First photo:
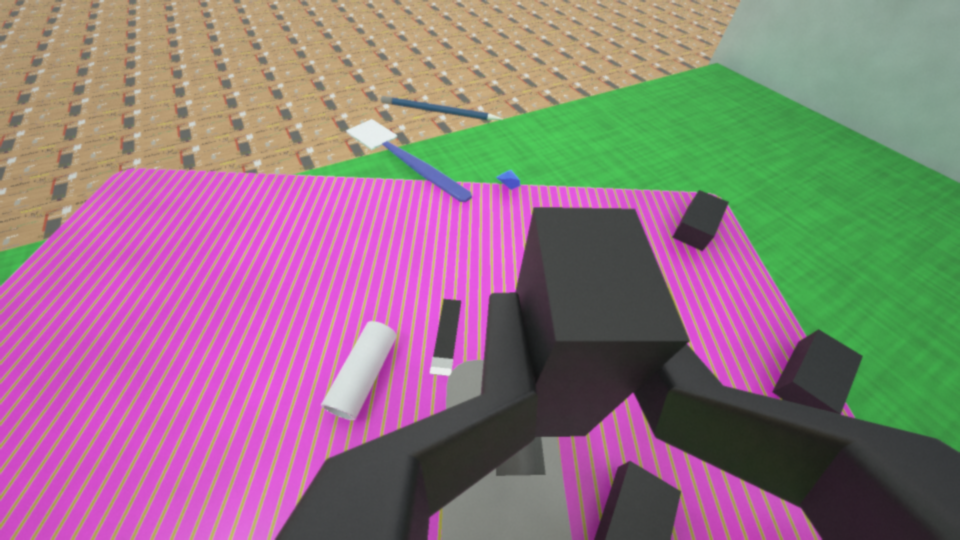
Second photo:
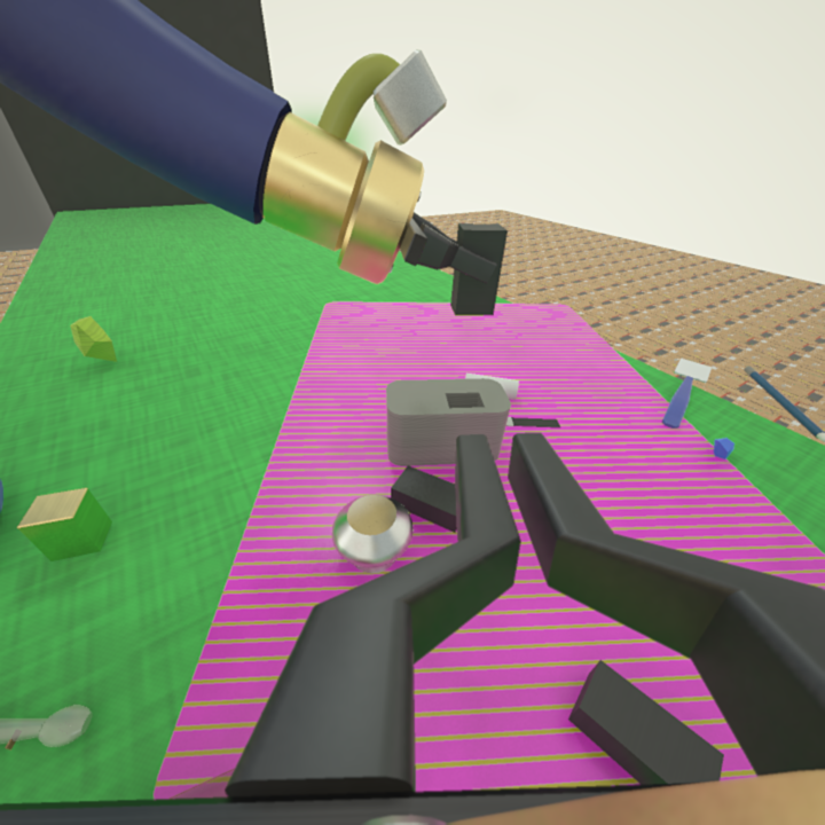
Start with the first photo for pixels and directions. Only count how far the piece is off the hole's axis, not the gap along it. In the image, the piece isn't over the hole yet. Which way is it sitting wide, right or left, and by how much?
Left, 2.8 mm
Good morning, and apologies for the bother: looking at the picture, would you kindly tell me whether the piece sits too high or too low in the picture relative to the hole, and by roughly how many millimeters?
Too low, by 2.9 mm
